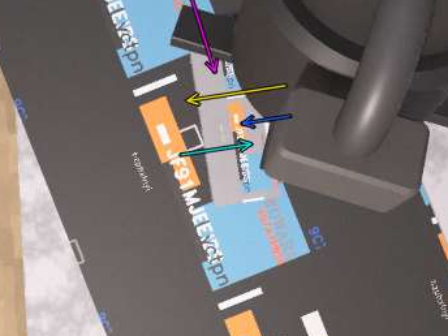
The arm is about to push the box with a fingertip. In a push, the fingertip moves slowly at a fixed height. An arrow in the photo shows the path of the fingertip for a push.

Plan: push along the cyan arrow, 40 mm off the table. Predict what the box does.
It slides, and turns counterclockwise by about 35° (seen from above).
